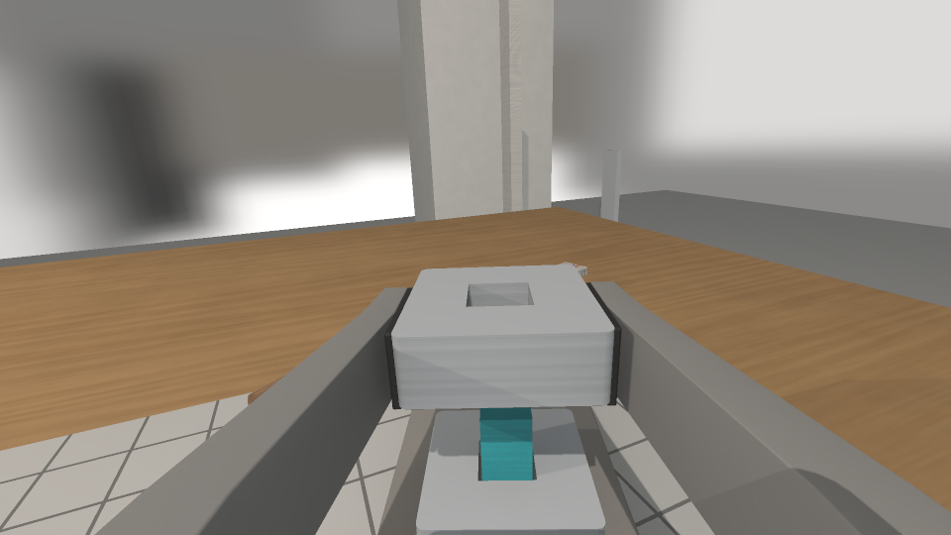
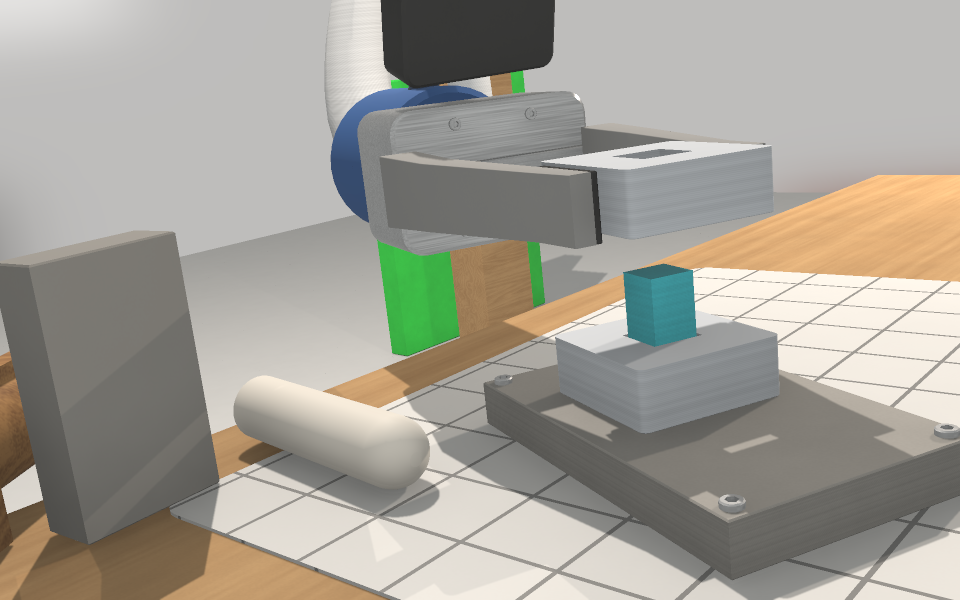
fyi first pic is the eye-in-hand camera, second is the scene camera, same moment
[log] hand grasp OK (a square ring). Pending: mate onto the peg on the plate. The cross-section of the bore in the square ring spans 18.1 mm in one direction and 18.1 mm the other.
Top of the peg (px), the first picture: [505, 403]
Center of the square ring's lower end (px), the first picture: [500, 355]
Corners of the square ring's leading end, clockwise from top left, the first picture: [426, 321], [571, 317], [612, 406], [397, 410]
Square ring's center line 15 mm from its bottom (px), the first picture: [499, 308]
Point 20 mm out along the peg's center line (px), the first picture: [503, 346]
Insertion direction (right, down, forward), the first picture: [0.04, 0.95, 0.30]
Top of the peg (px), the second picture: [657, 271]
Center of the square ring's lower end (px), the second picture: [656, 217]
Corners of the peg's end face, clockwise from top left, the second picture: [623, 272], [663, 263], [692, 270], [650, 279]
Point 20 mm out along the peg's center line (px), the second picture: [653, 208]
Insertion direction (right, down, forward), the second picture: [0.11, 0.97, 0.23]
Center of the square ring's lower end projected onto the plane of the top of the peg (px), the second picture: [659, 270]
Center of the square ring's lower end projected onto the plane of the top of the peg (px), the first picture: [501, 404]

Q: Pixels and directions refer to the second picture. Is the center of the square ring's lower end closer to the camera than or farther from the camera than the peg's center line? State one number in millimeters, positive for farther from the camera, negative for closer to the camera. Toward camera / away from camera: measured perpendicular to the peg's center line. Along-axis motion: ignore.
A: 1

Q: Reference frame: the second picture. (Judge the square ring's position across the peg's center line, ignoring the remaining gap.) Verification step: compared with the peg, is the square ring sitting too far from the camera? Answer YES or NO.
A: YES

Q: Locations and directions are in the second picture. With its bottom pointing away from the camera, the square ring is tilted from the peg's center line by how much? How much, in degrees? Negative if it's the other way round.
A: 0

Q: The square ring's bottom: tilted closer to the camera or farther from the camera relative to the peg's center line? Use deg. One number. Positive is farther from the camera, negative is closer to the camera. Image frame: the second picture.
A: 0

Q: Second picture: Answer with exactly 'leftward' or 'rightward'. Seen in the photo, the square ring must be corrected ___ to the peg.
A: leftward
